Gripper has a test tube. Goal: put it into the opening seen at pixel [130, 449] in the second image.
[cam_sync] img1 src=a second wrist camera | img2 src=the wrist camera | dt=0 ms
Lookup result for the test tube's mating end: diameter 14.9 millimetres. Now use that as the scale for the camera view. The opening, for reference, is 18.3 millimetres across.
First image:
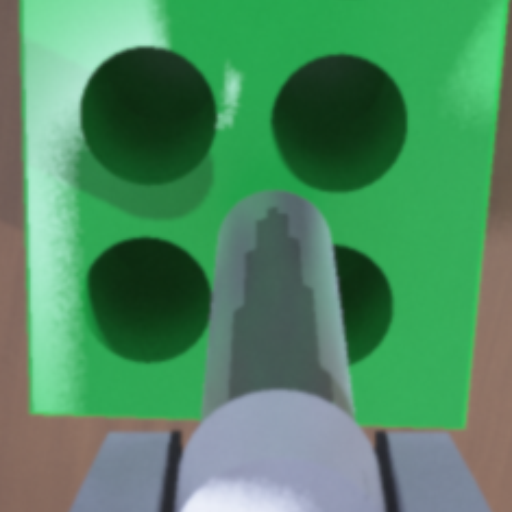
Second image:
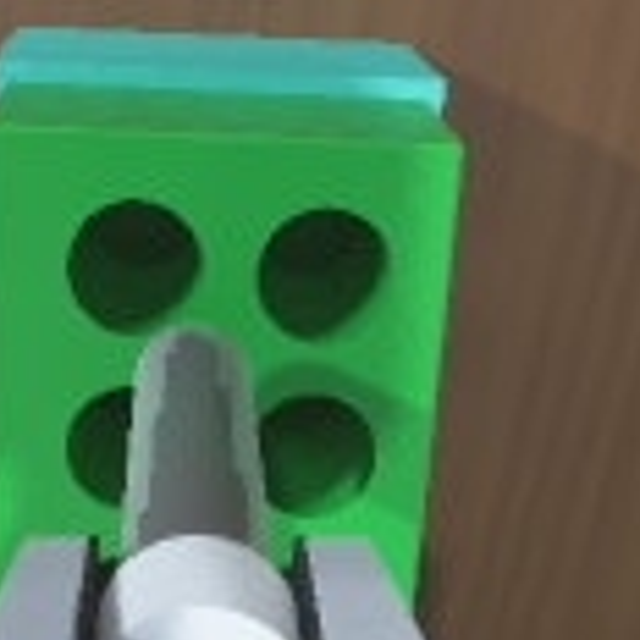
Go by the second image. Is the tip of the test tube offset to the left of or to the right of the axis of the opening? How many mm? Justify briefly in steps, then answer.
Tip at (192, 376), opening at (130, 449)
Gap along the axis ≈ 9.6 mm
Pushed straight in, it lands at (192, 355)
Its miss has a component of 56.7 px to the right
Scale that way ≈ 7.24 px/mm
Offset = 56.7 / 7.24 = 7.8 mm
Final answer: Right, 7.8 mm
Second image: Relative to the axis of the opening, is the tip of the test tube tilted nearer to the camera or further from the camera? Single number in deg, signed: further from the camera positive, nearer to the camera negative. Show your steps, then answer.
Tip at (192, 376)
50 mm back along its center line: (195, 516)
If it were straight, that would be at (192, 516)
The difference has a component of 0.4 px nearer to the camera
At about 8.98 px/mm, that's 0.4 / 8.98 = 0.0 mm
Its back end leans asin(0.0 / 50) = 0° that way
Final answer: 0
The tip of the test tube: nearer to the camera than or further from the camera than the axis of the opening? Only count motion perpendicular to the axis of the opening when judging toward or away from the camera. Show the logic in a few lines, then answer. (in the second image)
The second image: tip at (192, 376), opening at (130, 449)
The first image: tip at (274, 244), opening at (339, 124)
Let g be the gap along the axis, d the offset away from the second image's camera, and s the offset to the right in the second image
s ≈ 7.8 mm
In the second image it looks -10.5 mm out along the axis: 0.33 g + 0.94 d - 0.05 s = -10.5
In the first image it looks 12.9 mm out along the axis: 0.21 g - 0.93 d - 0.29 s = 12.9
Solving: g = 9.6 mm, d = -14.1 mm
Final answer: Nearer
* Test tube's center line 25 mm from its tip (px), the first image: (275, 303)
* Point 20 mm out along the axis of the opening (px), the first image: (346, 159)
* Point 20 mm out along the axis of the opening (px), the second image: (125, 501)
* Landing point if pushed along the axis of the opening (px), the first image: (273, 225)
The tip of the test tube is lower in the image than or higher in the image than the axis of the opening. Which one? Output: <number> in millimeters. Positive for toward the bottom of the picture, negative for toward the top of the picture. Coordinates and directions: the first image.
13.5
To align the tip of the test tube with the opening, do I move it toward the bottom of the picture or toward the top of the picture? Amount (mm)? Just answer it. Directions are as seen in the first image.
Up, 13.5 mm
